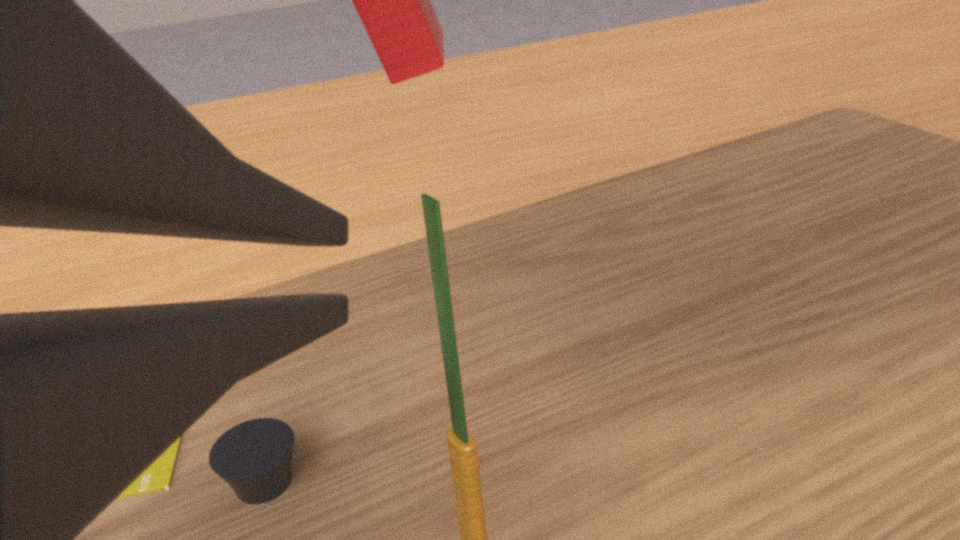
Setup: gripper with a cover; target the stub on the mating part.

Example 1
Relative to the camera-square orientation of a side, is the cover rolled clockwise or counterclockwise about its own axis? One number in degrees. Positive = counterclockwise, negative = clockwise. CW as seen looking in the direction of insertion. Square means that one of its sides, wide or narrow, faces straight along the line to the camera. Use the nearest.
-11
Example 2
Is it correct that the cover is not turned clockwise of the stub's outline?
No
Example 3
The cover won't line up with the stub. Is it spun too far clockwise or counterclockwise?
It's spun 36° too far clockwise.
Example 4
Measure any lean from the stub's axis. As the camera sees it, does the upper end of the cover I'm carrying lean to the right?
No
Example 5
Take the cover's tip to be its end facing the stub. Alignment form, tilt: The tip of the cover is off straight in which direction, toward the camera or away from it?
The tip is off straight by 9° away from the camera.
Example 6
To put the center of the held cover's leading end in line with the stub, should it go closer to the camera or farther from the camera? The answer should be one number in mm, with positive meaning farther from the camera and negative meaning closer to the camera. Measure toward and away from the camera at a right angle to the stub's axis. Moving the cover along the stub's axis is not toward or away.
-4.0
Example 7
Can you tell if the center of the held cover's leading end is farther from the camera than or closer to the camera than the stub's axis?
Farther
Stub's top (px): [429, 198]
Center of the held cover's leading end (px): [418, 58]
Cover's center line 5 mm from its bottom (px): [407, 33]
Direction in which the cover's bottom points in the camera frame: [0.33, 0.70, 0.64]
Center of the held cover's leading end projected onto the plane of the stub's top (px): [434, 189]
